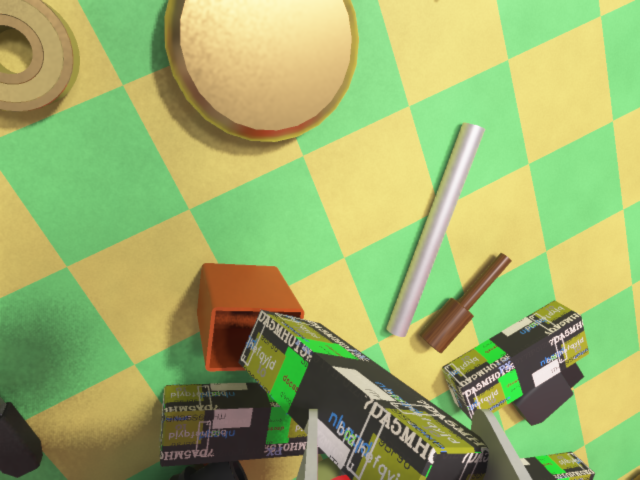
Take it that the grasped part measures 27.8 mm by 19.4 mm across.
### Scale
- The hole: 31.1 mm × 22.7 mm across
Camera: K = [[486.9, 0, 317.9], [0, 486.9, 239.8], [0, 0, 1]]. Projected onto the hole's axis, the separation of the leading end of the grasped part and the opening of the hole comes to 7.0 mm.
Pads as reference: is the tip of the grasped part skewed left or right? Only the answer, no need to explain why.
Left
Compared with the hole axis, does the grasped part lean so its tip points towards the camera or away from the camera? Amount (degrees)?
Towards, 6.9 deg
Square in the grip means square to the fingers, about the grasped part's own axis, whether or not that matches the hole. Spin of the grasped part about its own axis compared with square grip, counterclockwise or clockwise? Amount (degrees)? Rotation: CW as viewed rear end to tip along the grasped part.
Clockwise, 28.9 deg
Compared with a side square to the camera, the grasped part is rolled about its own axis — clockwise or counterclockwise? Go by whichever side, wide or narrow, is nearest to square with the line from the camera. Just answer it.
Counterclockwise
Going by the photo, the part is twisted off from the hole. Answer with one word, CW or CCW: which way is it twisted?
CW
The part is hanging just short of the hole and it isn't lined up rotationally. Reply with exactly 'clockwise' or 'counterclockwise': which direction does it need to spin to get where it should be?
counterclockwise
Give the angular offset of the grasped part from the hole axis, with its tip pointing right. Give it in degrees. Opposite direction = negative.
-17.0
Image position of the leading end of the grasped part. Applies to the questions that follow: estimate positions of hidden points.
[279, 340]
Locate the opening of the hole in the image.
[255, 339]
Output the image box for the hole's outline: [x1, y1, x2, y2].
[209, 310, 301, 368]
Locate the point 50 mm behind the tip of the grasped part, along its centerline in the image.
[374, 421]
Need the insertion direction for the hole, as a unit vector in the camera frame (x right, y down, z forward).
[-0.30, -0.31, 0.90]
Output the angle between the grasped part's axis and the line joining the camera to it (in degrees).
43.0 deg
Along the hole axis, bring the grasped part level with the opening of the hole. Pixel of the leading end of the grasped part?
[275, 331]
